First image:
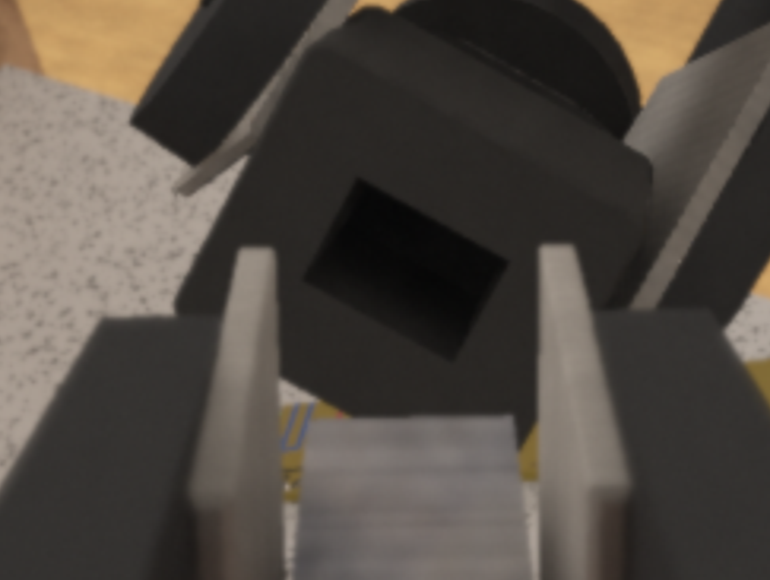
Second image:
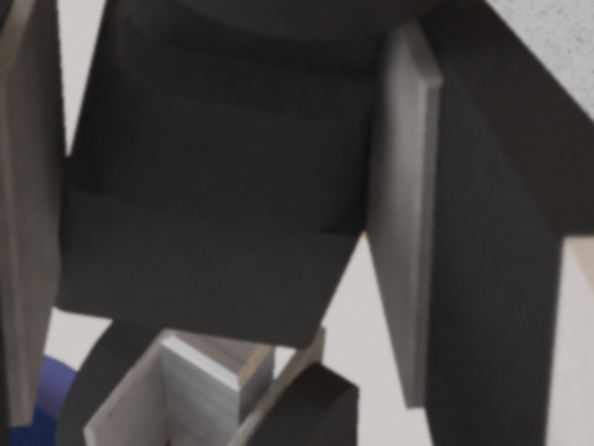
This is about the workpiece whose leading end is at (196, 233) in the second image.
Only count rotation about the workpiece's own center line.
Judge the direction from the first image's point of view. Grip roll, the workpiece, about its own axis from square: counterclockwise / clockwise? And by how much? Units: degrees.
counterclockwise, 8°

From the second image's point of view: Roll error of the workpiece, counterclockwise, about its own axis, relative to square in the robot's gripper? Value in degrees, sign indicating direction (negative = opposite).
-8
